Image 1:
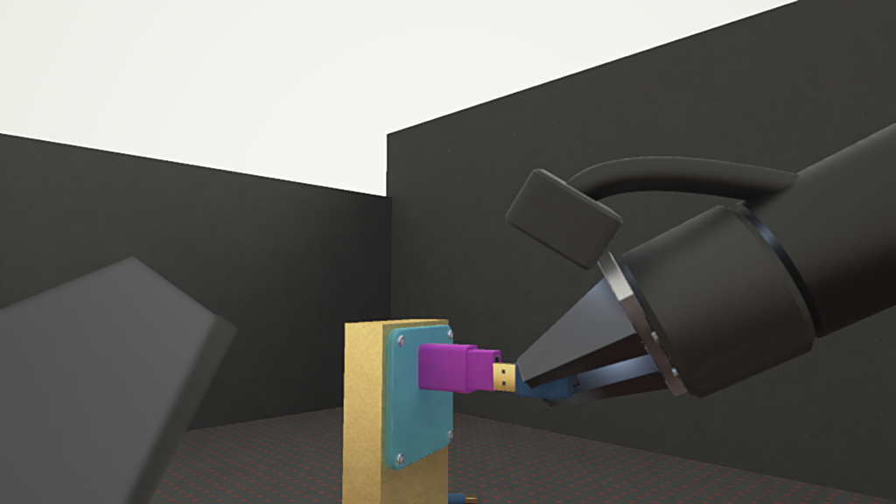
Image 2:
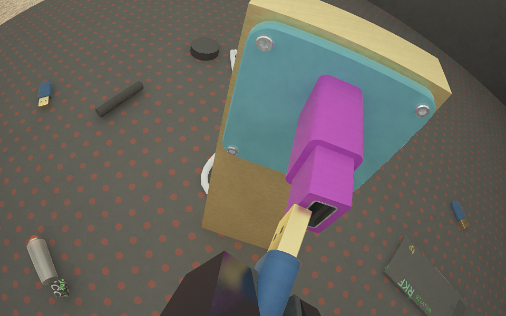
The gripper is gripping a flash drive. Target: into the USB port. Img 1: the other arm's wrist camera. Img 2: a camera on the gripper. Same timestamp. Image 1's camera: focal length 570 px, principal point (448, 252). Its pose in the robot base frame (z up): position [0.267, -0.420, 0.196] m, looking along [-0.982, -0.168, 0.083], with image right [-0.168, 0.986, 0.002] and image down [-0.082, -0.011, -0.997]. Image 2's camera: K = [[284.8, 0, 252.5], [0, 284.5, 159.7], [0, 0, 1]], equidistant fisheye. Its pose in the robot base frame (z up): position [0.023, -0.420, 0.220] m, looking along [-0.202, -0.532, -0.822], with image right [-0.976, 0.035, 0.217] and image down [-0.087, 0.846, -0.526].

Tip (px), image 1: (495, 375)
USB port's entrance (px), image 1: (496, 370)
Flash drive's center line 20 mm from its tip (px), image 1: (534, 379)
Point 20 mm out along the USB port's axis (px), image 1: (537, 372)
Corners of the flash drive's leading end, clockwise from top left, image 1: (492, 363), (497, 362), (497, 388), (493, 389)
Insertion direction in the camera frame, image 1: [-0.89, 0.03, 0.45]
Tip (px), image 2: (294, 216)
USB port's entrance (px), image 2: (314, 215)
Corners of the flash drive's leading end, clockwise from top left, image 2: (294, 202), (313, 210), (294, 228), (279, 221)
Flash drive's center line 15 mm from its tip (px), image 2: (273, 274)
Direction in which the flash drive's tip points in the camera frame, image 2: [0.37, -0.73, 0.57]
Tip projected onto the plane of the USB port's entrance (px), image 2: (295, 213)
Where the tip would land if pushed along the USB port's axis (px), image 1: (493, 375)
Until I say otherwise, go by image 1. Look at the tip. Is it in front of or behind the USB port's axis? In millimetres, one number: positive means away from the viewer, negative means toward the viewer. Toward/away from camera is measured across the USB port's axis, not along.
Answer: -4
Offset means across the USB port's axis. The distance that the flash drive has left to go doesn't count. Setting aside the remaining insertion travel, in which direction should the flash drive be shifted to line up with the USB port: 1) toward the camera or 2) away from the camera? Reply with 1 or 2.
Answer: 2
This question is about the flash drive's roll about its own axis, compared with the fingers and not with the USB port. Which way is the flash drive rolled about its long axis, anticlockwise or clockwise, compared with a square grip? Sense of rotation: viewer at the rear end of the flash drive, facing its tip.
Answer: Anticlockwise
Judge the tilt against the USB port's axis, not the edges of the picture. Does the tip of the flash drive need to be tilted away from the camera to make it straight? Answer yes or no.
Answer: no
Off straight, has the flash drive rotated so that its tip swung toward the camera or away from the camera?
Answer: Away from the camera
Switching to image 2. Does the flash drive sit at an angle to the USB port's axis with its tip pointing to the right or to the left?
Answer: Right
